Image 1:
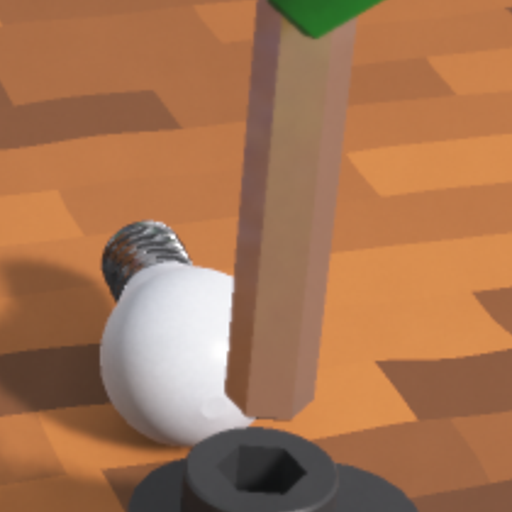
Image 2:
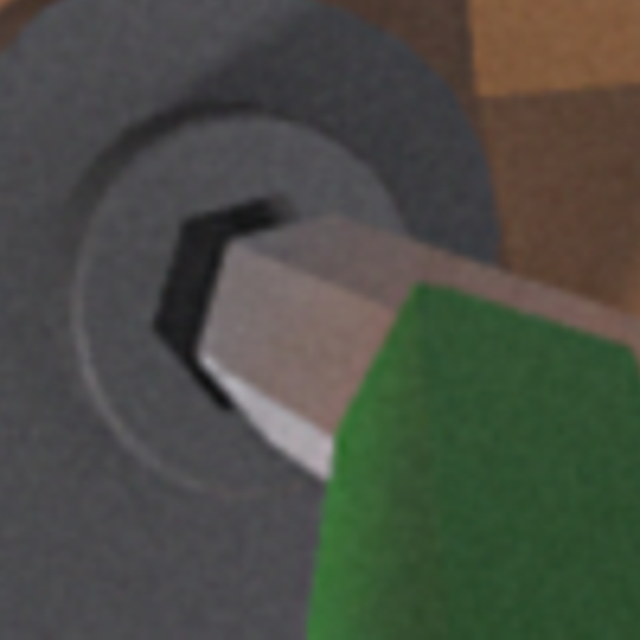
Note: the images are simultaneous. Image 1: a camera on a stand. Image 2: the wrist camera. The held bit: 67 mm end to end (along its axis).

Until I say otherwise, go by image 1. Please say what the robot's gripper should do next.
It's lined up and straight, so guide it straight in.
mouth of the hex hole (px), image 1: x=261, y=469
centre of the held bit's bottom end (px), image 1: x=268, y=400
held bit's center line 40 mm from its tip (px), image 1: x=301, y=67
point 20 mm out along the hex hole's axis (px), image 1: x=276, y=318
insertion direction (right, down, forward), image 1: [-0.02, 0.81, 0.59]
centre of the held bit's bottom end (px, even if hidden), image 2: x=299, y=324
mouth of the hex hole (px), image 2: x=252, y=301
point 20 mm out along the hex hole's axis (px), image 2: x=360, y=355
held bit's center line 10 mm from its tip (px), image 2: x=356, y=353
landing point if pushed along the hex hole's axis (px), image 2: x=252, y=301
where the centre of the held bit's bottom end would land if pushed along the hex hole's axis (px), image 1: x=261, y=469
